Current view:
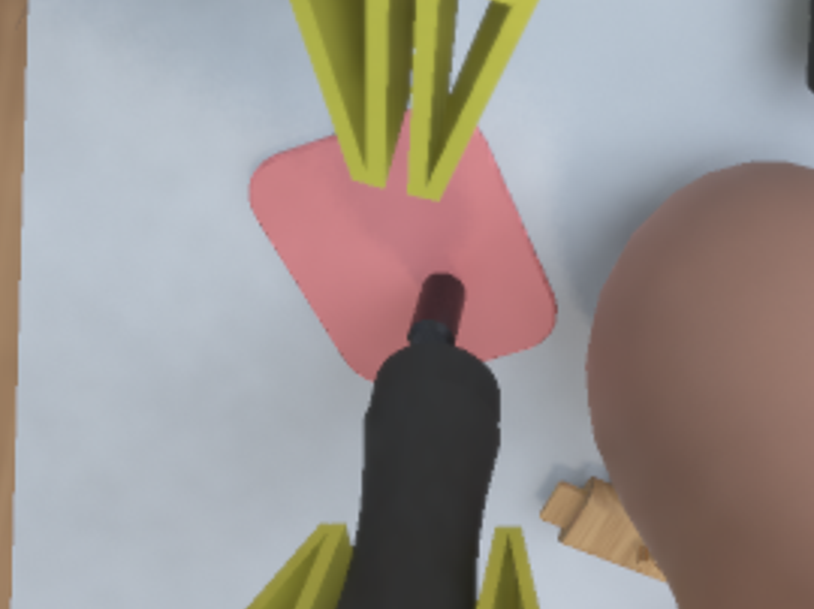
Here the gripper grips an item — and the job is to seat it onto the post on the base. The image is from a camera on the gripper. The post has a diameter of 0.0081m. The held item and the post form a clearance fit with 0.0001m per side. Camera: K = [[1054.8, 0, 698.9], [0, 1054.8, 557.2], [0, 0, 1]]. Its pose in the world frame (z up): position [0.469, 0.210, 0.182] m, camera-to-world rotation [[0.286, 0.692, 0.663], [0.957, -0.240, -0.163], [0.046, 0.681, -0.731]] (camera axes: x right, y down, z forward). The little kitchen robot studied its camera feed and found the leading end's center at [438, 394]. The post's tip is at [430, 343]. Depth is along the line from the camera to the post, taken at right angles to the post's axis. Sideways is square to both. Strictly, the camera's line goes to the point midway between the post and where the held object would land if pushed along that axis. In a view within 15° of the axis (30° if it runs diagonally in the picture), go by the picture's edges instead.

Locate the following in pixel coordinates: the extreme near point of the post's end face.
[433, 329]
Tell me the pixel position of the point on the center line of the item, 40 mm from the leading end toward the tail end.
[415, 565]
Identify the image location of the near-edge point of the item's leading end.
[451, 343]
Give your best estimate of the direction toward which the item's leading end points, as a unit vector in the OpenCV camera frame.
[-0.10, -0.68, 0.72]
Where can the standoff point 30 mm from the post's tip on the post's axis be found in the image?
[402, 448]
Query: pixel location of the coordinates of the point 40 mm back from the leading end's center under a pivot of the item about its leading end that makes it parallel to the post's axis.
[397, 564]
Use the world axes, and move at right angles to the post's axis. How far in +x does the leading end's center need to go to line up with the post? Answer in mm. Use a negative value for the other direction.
-0.6
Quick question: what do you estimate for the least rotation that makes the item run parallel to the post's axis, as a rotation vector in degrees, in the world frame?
[3, -1, 0]
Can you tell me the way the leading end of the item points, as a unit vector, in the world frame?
[-0.02, -0.05, -1.00]
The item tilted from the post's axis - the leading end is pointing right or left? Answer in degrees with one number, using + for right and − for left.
-3
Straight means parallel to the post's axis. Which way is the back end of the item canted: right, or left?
It's canted right.
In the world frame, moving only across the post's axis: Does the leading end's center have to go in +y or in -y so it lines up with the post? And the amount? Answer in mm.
-y, 3.6 mm
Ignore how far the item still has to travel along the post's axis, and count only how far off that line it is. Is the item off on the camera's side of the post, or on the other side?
the camera's side
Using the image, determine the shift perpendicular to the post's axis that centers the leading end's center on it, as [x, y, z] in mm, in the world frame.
[-0.6, -3.6, 0.0]
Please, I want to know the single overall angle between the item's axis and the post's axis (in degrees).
3°
